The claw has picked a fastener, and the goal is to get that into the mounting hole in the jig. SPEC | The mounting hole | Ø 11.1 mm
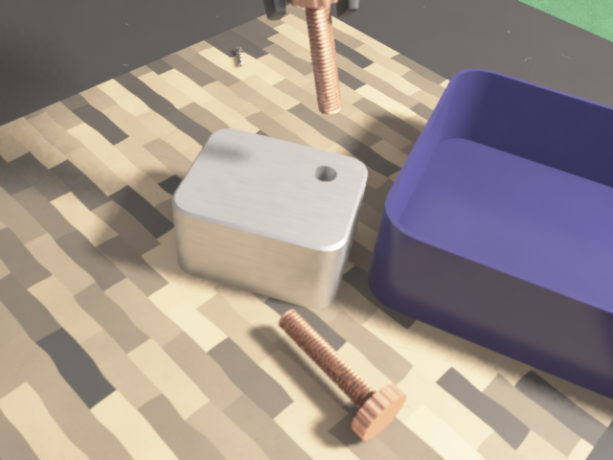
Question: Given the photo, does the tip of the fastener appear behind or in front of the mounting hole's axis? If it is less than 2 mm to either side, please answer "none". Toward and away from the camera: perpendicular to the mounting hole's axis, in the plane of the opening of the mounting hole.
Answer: none

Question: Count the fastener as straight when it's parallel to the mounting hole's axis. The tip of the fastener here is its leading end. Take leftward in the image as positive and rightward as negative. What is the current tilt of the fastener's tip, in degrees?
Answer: -12°

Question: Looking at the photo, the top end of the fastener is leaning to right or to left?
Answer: left

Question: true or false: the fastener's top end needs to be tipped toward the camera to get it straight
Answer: false

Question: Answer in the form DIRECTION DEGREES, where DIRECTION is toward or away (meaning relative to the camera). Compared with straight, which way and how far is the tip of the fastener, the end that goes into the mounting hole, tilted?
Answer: away 3
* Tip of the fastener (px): (329, 108)
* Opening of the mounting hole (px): (325, 173)
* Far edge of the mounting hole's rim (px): (326, 165)
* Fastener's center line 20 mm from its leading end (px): (325, 68)
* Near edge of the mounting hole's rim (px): (324, 181)
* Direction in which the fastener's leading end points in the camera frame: [0.13, 0.67, 0.74]
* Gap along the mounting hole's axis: 37.6 mm
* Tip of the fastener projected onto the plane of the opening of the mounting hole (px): (320, 174)
